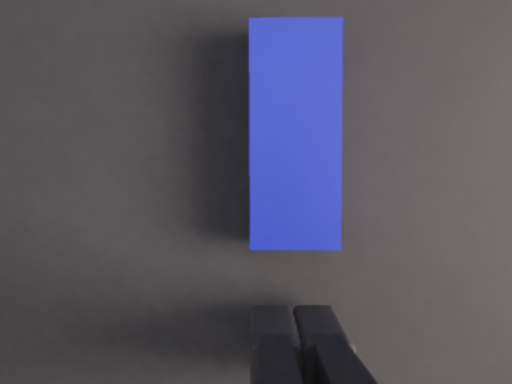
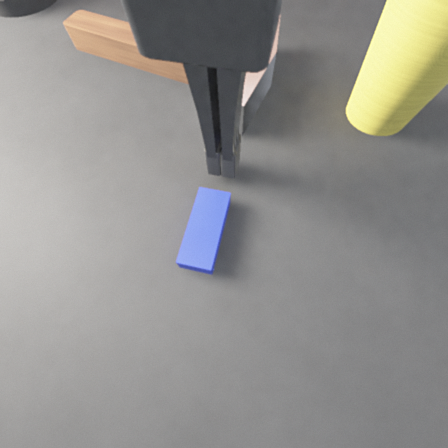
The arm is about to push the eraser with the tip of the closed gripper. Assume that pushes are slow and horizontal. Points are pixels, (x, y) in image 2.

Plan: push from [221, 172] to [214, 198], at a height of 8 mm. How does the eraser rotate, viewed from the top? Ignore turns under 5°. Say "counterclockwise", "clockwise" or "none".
none
